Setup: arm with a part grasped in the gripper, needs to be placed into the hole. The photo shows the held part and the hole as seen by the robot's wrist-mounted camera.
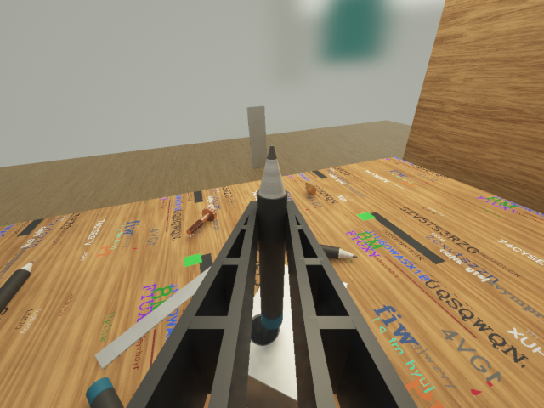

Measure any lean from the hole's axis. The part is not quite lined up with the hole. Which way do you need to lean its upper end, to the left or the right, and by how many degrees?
To the left, 2°

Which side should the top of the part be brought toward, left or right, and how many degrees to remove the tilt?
Left, 2°

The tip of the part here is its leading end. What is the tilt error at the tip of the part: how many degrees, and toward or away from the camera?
2° toward the camera

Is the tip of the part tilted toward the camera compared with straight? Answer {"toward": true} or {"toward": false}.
{"toward": true}

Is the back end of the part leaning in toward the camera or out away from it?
away

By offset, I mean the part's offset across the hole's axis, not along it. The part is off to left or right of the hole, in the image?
Right

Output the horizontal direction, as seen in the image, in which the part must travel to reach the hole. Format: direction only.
left
